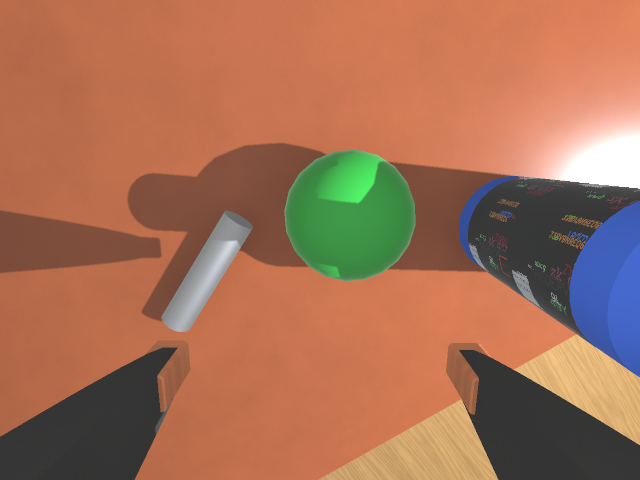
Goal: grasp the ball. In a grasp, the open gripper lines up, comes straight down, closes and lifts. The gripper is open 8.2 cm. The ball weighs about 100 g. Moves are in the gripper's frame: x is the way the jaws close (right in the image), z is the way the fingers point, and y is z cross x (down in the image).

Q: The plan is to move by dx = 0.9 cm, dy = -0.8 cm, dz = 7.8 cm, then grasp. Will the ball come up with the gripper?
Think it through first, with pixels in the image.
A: Open fingertips: [258, 262] and [415, 263]
Their height above the table: 4.5 cm
Way in: clear.
The fingers overlap it by 1.8 cm from their tips.
They meet a corner or a slope.
That's too steep for friction to hold.
Answer: No.

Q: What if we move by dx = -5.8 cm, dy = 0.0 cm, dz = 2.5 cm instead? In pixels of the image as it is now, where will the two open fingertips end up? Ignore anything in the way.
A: [62, 321] and [275, 322]

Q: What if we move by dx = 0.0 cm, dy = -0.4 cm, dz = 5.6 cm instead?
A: [230, 284] and [406, 286]

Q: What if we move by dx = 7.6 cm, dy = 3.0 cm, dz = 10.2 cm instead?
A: [376, 312] and [511, 314]

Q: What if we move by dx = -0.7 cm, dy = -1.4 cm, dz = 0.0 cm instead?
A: [165, 314] and [429, 316]

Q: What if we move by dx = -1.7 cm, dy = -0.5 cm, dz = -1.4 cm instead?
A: [109, 367] and [404, 369]

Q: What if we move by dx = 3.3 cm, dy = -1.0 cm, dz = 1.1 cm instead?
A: [294, 314] and [532, 316]

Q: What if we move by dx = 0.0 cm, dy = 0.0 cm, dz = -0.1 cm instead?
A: [189, 357] and [447, 359]

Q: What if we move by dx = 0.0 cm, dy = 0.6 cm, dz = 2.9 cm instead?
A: [214, 332] and [420, 334]
